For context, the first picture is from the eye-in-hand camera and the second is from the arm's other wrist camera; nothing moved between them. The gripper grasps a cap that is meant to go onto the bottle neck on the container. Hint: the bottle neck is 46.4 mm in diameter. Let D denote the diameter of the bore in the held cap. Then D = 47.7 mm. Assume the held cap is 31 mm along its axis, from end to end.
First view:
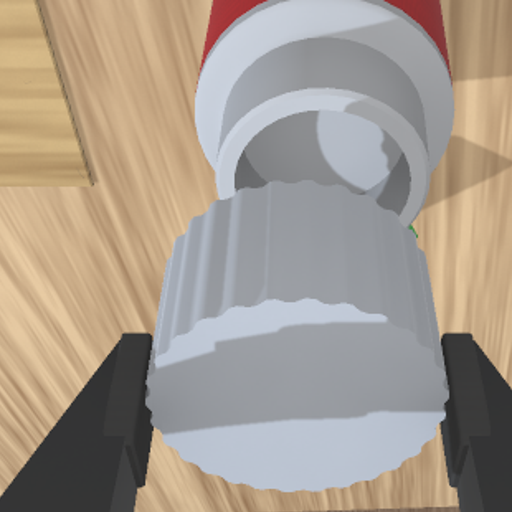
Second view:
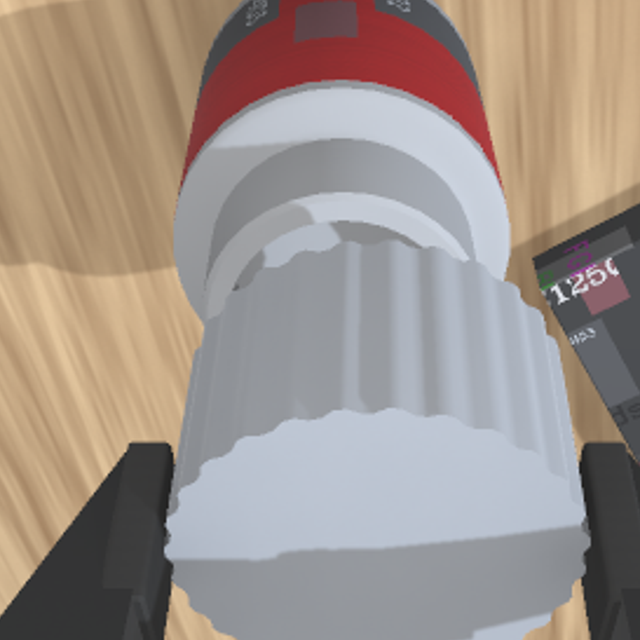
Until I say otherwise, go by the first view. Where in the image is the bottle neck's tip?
x=322, y=187

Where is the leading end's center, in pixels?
x=297, y=292

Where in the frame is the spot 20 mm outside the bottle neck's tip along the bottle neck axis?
x=320, y=252

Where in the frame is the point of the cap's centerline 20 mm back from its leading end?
x=297, y=365

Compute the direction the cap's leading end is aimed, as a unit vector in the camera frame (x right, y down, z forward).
[0.00, -0.76, 0.65]

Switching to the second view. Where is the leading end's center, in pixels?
x=377, y=396

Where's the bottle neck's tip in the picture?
x=343, y=325

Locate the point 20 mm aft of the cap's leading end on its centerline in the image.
x=377, y=499

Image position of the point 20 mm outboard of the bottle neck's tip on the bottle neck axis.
x=345, y=401

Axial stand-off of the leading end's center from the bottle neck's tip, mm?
26 mm

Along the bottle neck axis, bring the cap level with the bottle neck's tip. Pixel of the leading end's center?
x=371, y=296

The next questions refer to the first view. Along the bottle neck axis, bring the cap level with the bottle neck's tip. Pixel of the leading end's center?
x=300, y=206

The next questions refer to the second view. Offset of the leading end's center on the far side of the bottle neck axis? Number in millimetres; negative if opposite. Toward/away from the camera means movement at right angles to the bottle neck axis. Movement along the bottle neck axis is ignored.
-5

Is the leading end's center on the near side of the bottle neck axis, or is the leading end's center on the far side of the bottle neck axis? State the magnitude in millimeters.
5 mm to the near side

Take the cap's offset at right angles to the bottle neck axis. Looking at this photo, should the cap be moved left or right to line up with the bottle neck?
It should be moved left.

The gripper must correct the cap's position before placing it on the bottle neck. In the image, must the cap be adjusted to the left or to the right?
To the left

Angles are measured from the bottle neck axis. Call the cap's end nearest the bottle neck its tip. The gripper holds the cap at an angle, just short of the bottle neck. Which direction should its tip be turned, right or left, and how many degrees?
Left, 2 degrees

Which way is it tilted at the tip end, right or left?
right

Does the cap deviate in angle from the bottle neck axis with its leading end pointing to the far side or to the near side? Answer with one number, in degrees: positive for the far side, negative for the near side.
-5

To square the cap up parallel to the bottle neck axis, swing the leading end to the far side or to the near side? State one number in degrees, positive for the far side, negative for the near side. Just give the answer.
5
